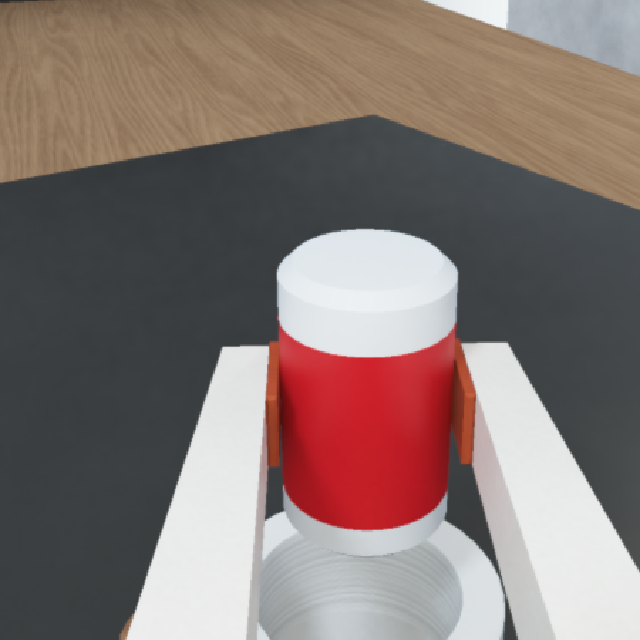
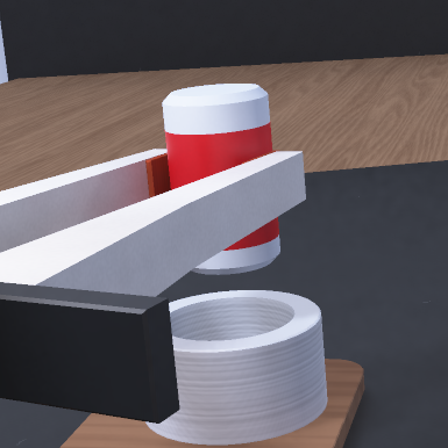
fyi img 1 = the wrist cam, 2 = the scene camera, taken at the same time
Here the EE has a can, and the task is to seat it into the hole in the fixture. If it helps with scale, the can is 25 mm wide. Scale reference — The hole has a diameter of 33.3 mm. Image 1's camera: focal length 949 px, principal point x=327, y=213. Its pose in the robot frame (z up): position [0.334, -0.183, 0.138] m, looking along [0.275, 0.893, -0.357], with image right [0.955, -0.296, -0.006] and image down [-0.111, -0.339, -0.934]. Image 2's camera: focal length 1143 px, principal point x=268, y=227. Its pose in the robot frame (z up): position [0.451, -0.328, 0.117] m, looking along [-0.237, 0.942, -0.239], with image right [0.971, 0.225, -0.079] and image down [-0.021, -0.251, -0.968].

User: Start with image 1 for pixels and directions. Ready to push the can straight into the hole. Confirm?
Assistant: Yes. It's lined up and straight, so push it straight in.
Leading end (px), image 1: x=364, y=510
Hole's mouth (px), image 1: x=357, y=589
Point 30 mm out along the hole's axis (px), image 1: x=358, y=427
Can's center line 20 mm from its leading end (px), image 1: x=365, y=398
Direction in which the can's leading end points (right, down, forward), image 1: [0.01, 0.93, 0.36]
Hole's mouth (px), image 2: x=227, y=317
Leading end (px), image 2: x=230, y=262
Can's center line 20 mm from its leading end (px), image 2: x=222, y=182
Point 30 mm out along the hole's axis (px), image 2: x=216, y=199
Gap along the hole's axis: 14 mm
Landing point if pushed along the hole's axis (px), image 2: x=235, y=316
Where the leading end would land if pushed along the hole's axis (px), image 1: x=364, y=581
